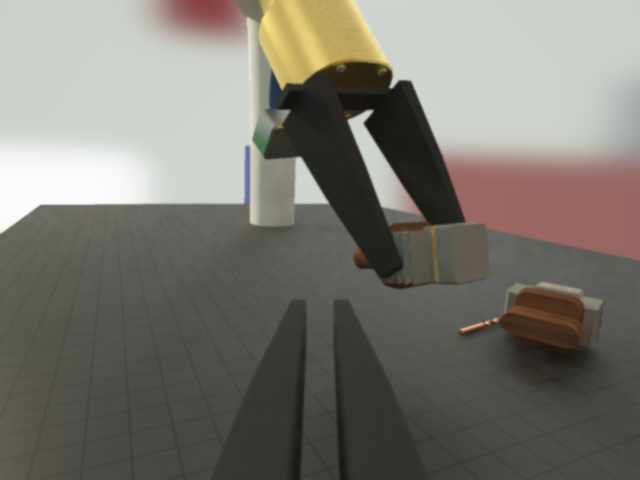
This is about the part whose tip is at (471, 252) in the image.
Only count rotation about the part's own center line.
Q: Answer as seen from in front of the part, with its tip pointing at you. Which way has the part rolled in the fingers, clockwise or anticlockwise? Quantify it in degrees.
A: 6.2 degrees clockwise
